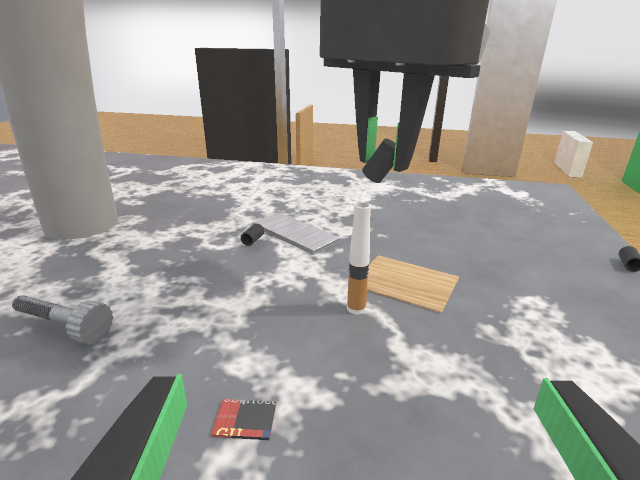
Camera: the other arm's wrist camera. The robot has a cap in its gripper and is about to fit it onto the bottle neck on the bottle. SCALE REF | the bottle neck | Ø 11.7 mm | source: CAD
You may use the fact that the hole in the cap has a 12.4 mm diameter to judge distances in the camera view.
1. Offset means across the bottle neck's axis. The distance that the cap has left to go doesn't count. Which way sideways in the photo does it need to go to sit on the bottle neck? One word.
left

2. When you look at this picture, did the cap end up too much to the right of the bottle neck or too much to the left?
right

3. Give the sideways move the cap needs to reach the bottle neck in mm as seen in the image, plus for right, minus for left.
-4.7 mm

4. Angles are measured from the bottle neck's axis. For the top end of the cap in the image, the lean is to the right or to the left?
right

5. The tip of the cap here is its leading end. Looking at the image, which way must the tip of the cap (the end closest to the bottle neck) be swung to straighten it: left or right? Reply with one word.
right

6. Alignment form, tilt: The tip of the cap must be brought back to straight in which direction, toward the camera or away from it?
The tip must be brought back 10° toward the camera.

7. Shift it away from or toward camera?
Away

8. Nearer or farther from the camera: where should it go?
farther
